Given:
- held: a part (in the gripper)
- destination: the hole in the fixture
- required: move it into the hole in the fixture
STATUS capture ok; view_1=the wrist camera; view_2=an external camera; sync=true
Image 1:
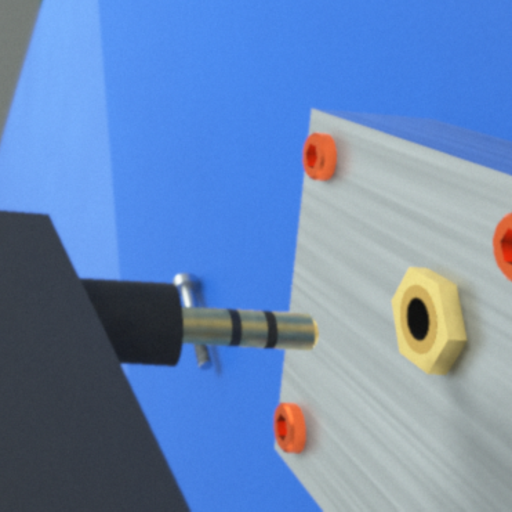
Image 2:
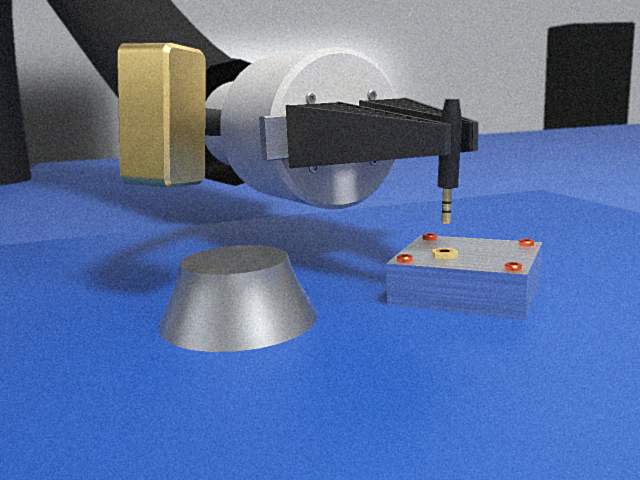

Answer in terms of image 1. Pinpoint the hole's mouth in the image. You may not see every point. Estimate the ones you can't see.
[418, 319]
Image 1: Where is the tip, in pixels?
[313, 332]
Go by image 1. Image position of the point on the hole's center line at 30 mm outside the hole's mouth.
[121, 296]
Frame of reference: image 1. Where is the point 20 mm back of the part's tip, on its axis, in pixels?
[112, 320]
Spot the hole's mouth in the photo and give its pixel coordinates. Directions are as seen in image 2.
[444, 250]
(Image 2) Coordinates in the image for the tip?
[445, 223]
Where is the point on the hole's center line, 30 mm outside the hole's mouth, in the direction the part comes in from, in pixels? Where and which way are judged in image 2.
[445, 173]
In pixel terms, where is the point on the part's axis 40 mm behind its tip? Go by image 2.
[451, 116]
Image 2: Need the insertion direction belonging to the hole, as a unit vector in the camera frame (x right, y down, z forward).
[0.04, 0.97, 0.25]
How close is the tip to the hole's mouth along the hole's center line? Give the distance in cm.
1.1 cm
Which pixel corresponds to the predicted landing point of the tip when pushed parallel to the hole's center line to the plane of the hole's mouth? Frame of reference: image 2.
[445, 249]
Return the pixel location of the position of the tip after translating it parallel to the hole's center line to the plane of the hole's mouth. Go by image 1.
[416, 339]
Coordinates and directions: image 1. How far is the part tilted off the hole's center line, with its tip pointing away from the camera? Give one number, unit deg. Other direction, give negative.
-3
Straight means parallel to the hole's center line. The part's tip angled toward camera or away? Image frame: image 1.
toward
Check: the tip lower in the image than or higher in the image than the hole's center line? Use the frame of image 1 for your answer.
Lower
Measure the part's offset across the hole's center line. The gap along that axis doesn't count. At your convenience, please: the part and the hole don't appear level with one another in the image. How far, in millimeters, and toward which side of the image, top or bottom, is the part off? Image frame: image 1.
Toward the bottom, 2 mm
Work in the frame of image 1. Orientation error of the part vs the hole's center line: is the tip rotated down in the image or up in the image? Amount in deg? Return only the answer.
Up, 1°
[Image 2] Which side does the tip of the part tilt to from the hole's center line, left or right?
Left
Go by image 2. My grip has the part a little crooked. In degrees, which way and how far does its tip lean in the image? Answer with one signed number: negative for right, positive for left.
3°
